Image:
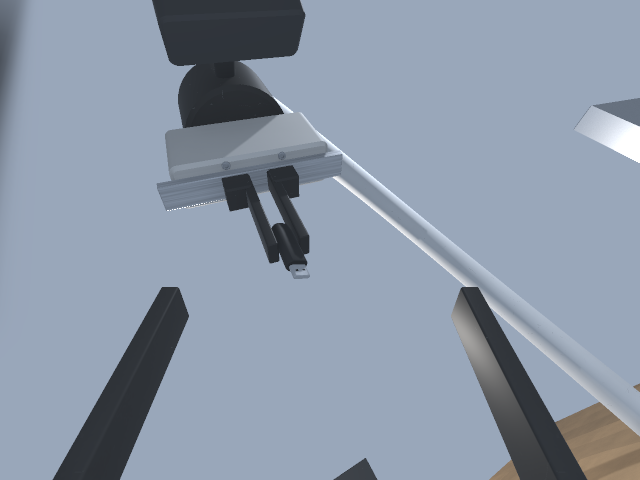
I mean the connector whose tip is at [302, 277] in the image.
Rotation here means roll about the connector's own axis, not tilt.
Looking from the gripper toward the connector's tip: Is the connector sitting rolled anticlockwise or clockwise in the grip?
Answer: anticlockwise

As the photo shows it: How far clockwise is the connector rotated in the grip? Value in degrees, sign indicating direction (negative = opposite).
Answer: 20.1

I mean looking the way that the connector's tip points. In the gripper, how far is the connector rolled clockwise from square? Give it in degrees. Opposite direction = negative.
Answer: -20.1
